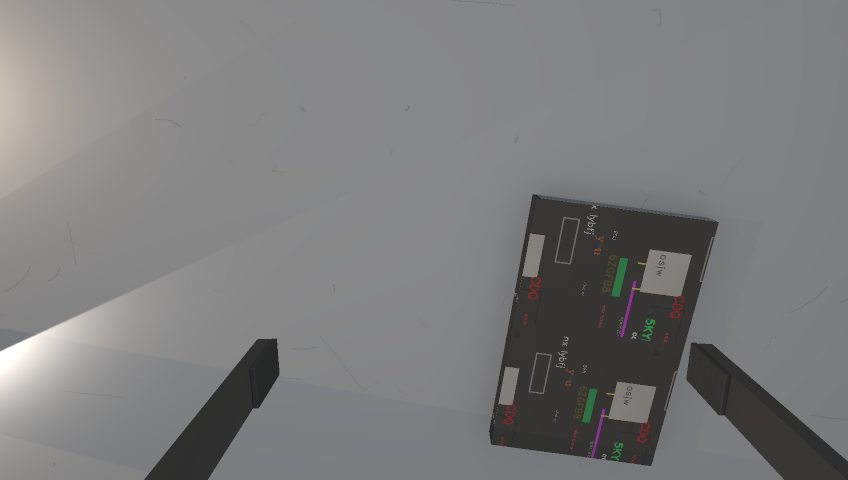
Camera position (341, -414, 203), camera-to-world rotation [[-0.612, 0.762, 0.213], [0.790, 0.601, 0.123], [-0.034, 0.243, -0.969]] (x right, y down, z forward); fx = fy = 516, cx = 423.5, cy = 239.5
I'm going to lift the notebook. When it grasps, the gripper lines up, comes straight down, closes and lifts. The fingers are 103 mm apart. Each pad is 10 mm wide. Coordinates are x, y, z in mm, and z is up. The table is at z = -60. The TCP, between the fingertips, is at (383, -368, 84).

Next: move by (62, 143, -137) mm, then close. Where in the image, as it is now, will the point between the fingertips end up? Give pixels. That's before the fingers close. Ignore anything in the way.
(589, 468)

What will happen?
The fingers miss it, and close on air.

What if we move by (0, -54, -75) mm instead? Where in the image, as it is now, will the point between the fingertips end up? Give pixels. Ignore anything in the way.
(356, 185)

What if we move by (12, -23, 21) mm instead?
(368, 382)

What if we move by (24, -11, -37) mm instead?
(401, 337)

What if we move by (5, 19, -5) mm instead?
(520, 404)

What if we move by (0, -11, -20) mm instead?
(445, 303)

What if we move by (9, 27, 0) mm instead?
(539, 441)

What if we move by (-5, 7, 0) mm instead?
(514, 360)
